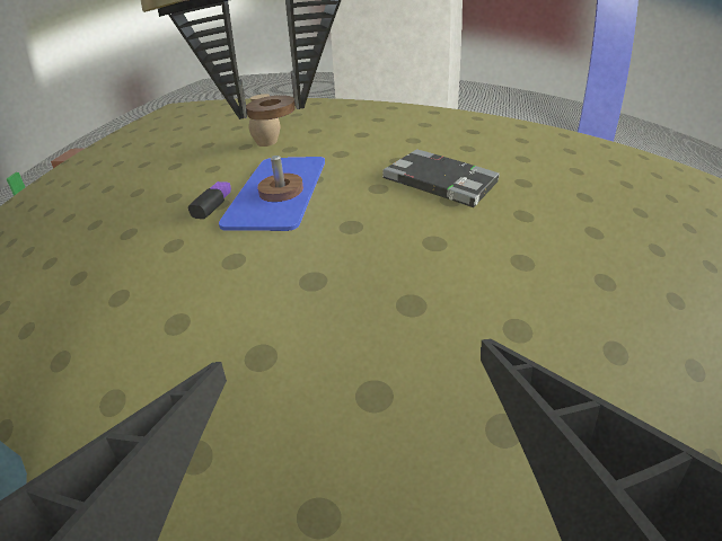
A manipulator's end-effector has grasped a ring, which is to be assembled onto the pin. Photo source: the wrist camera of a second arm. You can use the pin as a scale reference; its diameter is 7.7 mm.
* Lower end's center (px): (271,111)
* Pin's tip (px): (275,156)
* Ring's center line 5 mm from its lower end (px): (270,105)
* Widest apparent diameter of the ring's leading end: 48 px
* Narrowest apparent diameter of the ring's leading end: 15 px
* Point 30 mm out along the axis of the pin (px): (269,118)
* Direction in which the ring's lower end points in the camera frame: [0.04, 0.71, 0.70]
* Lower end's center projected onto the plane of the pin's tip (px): (277,152)
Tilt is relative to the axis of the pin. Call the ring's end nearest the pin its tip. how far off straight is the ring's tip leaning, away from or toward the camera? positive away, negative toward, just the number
+3°
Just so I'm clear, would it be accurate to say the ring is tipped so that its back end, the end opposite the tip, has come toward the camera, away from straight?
Yes
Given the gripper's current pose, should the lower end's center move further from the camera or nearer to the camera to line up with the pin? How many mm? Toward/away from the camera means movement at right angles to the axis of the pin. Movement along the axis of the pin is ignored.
Can't tell exactly from this view: probably between 12.0 mm nearer and 2.0 mm nearer. I'd look again from closer, or from another side.
